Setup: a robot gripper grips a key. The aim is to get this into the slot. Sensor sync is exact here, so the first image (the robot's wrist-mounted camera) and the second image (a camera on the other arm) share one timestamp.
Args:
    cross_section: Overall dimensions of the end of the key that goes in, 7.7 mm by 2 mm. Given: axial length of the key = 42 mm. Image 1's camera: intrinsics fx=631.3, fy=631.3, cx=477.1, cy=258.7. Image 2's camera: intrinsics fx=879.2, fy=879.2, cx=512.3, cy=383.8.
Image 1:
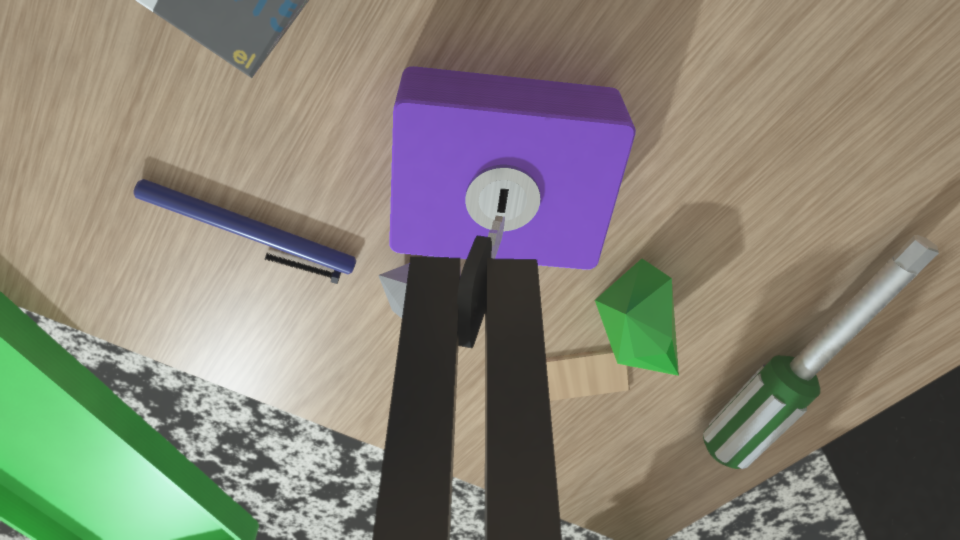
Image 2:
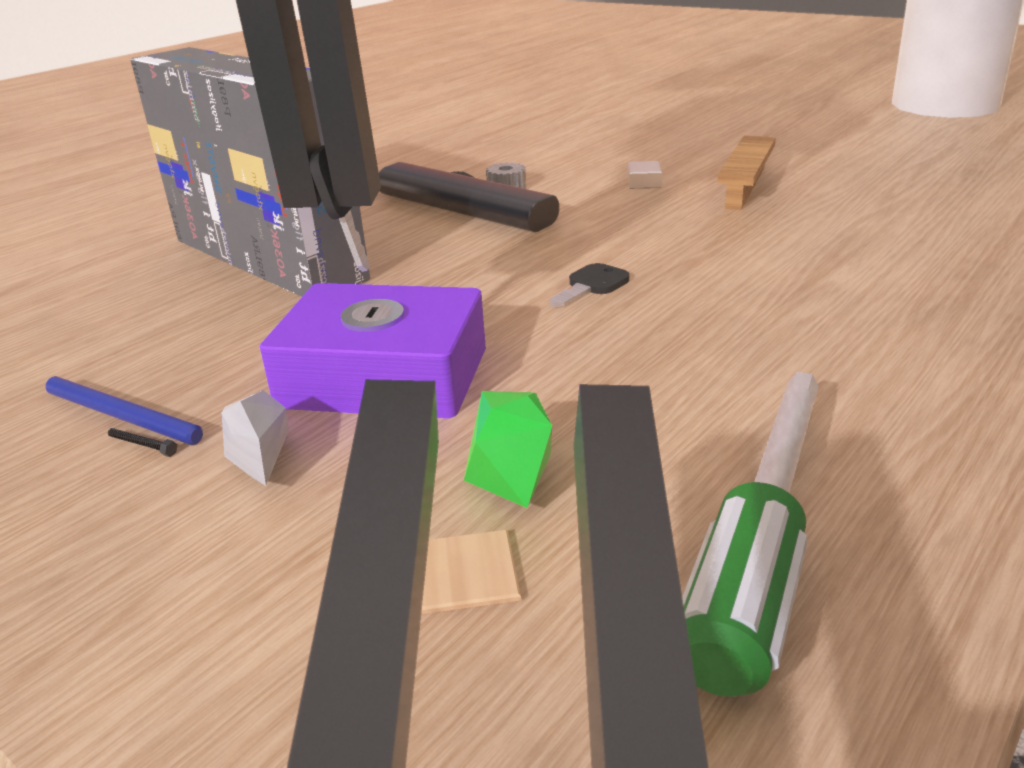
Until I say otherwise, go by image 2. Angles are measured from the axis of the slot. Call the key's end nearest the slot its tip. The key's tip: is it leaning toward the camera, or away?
toward
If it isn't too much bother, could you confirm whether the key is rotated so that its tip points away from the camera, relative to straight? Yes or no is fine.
No
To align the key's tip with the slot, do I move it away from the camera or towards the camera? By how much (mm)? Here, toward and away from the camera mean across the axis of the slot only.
Towards, 3.3 mm
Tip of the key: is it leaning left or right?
Right.
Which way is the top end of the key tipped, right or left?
It's tipped left.
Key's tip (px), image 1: (501, 219)
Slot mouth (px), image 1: (502, 200)
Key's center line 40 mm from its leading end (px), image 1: (465, 317)
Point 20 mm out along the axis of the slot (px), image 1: (505, 242)
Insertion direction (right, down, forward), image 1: [0.00, -0.61, 0.79]
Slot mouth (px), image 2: (372, 312)
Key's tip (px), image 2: (365, 269)
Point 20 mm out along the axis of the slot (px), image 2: (363, 257)
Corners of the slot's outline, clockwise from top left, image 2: (372, 307), (379, 307), (371, 317), (364, 317)
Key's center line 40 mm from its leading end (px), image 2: (322, 153)
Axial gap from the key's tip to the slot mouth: 14.2 mm
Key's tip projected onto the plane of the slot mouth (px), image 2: (371, 308)
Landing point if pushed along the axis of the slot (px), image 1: (499, 191)
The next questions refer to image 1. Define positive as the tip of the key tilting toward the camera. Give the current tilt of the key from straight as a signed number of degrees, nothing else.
-3
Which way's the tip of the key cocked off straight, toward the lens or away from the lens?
Away
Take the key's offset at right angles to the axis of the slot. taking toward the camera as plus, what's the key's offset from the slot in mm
+3.2 mm
